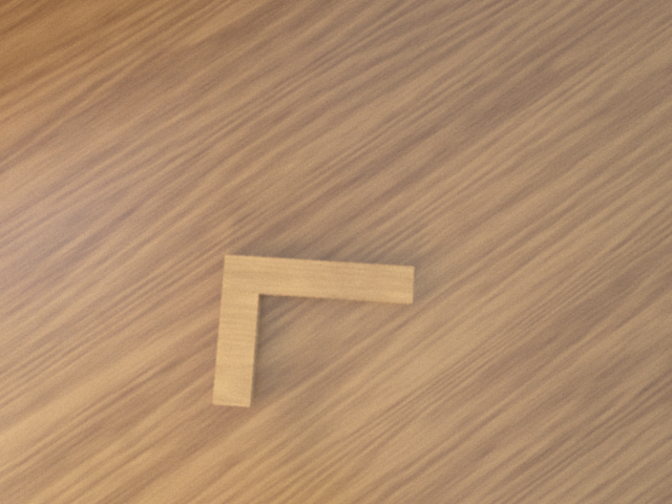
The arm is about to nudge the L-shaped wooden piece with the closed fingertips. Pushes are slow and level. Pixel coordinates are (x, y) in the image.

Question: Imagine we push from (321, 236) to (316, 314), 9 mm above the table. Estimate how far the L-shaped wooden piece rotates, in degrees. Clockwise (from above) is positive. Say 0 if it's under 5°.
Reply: 23

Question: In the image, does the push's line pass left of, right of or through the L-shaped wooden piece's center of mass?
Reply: Right of it

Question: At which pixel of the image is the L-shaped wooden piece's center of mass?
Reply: (288, 304)
